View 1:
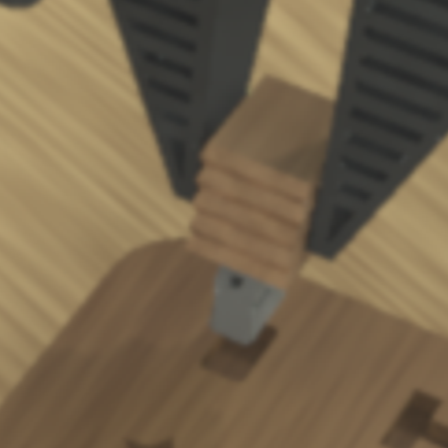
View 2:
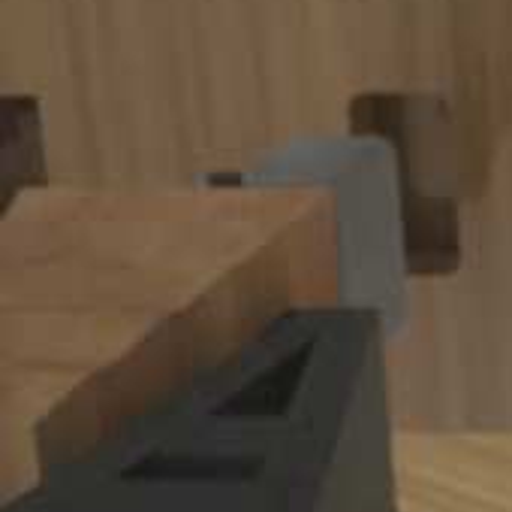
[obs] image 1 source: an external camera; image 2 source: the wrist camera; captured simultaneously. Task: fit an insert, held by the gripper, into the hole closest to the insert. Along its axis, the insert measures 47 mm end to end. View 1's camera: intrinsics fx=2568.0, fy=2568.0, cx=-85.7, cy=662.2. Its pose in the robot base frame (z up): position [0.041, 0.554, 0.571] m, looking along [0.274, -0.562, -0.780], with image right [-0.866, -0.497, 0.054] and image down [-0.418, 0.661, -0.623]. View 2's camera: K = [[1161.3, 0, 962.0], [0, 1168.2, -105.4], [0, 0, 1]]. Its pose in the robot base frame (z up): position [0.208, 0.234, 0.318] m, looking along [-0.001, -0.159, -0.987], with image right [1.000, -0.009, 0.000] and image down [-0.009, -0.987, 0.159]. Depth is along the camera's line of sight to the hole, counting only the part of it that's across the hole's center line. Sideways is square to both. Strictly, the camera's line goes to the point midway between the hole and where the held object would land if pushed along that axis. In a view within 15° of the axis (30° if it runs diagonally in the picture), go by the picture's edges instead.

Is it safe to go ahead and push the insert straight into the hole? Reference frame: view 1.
Yes. It's lined up and straight, so guide it straight in.
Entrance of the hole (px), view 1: (239, 347)
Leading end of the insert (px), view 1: (246, 311)
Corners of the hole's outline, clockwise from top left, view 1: (237, 311), (281, 329), (241, 384), (196, 365)
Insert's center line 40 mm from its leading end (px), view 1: (280, 155)
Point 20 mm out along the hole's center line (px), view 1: (254, 274)
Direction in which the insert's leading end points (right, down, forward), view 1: [-0.05, 0.62, 0.78]
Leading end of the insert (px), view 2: (352, 230)
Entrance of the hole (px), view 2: (404, 185)
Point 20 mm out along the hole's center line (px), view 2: (287, 286)
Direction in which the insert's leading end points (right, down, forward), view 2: [0.00, -0.16, 0.99]
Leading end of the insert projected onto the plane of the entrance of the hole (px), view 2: (404, 185)
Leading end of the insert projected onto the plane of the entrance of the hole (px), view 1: (239, 347)
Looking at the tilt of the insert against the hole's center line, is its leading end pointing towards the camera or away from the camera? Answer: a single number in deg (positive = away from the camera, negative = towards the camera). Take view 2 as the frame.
0.0
